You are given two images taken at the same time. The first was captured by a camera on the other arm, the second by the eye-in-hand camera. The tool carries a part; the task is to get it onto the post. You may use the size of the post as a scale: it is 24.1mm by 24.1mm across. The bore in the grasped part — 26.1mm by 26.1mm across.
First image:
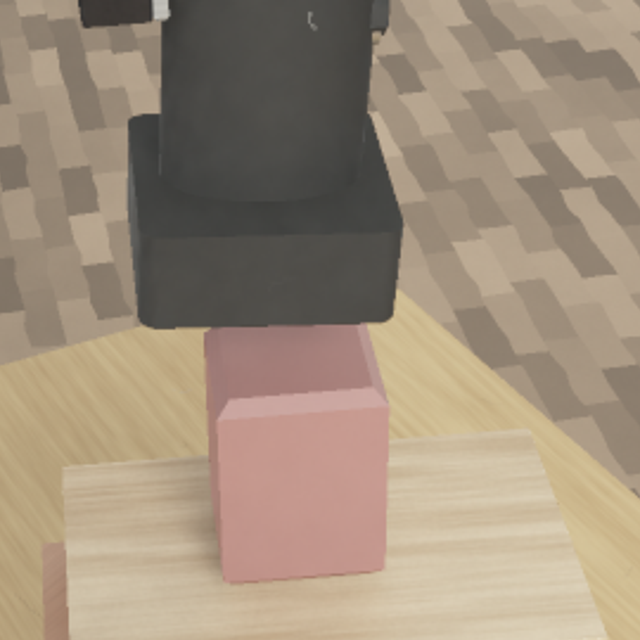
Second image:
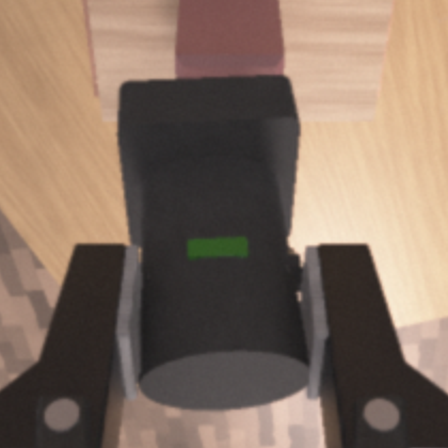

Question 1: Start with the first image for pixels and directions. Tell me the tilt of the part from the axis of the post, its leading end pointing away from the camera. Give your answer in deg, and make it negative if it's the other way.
2.0

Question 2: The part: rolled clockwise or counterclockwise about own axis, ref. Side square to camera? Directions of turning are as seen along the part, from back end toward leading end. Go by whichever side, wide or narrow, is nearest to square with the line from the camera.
counterclockwise

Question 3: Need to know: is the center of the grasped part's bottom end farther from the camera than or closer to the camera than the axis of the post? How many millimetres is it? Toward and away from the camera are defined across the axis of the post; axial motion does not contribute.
1 mm farther

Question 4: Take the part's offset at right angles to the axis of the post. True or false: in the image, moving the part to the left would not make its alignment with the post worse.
False

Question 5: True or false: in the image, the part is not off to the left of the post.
False

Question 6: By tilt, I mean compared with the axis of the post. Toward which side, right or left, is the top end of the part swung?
right

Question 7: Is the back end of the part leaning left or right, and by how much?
Right, 4.1°

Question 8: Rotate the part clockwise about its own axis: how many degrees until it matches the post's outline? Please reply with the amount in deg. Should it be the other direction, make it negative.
0.0

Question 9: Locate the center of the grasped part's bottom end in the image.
(255, 260)

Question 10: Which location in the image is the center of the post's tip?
(293, 356)

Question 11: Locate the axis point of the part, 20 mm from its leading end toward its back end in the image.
(262, 127)

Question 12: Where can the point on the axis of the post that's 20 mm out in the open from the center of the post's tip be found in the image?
(291, 229)

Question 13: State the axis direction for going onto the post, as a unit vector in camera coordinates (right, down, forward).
[0.07, 0.76, 0.65]

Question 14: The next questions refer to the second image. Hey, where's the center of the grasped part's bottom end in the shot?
(206, 142)

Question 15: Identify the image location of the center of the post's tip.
(229, 104)

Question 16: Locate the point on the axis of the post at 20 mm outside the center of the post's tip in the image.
(230, 161)

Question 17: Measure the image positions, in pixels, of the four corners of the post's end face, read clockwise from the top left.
(183, 67), (276, 67), (272, 139), (186, 139)

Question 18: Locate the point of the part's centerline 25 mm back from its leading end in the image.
(213, 229)

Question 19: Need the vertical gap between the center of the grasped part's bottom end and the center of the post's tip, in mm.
15

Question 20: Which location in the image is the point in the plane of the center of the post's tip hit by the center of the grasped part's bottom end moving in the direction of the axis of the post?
(207, 100)

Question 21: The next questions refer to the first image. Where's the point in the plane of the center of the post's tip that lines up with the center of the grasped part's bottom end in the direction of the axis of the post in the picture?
(257, 354)

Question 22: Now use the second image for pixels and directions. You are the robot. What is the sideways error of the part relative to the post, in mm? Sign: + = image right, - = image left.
-5 mm

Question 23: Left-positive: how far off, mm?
5 mm
